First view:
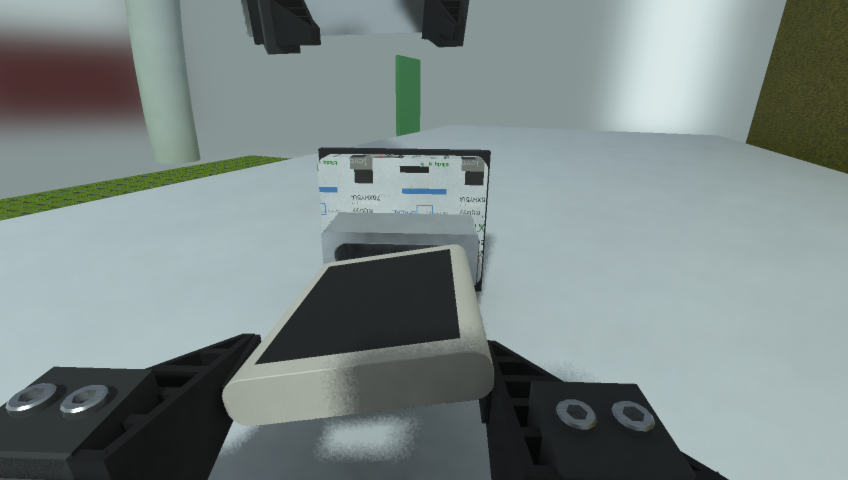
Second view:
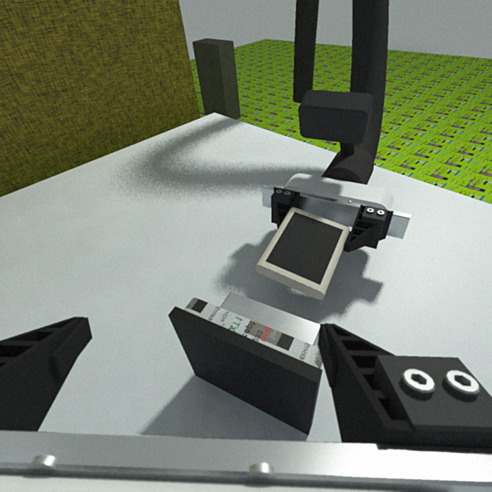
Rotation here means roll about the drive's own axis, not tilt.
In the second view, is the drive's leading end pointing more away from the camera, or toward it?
Toward
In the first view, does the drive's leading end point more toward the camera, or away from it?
Away
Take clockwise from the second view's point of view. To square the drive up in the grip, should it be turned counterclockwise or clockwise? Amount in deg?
10° counterclockwise
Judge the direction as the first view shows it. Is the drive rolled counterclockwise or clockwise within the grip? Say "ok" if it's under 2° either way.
Counterclockwise
